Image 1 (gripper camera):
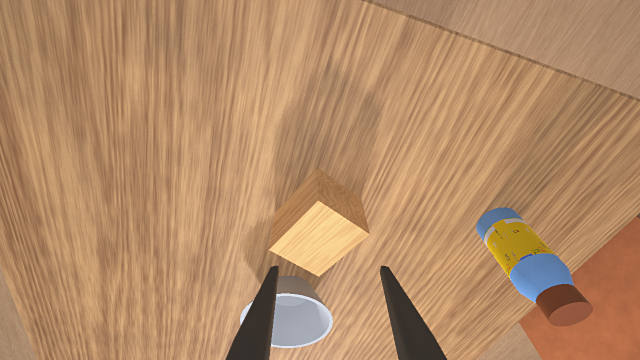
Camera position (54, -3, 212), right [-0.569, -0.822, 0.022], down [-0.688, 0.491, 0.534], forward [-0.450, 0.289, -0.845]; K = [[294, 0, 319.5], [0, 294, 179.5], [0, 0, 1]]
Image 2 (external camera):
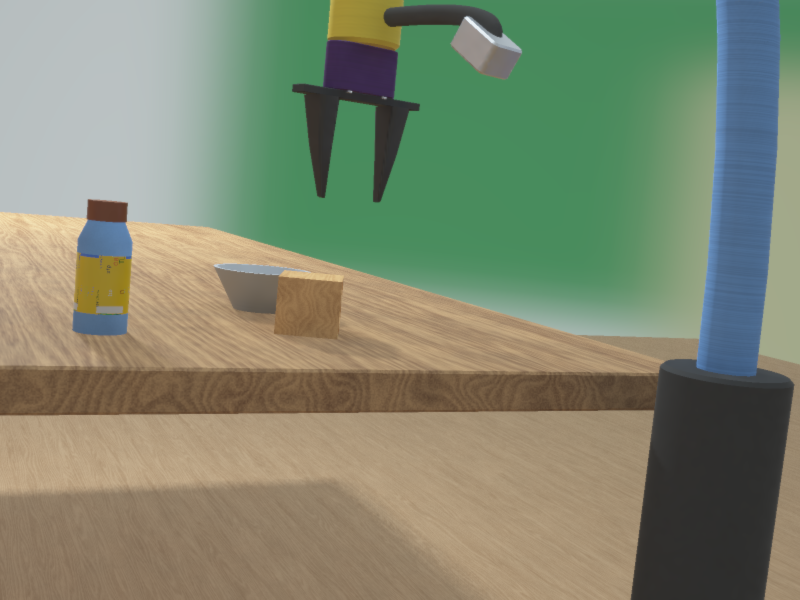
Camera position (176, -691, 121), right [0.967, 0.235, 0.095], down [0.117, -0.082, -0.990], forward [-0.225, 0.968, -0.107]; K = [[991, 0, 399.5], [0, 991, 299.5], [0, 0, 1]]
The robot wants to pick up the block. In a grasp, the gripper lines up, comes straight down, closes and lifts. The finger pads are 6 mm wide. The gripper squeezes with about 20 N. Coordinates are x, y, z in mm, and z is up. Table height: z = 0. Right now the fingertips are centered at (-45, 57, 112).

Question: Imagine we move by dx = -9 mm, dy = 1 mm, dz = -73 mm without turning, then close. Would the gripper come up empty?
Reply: Yes.

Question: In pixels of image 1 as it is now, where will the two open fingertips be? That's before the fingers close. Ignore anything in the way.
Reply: (294, 196) and (364, 196)
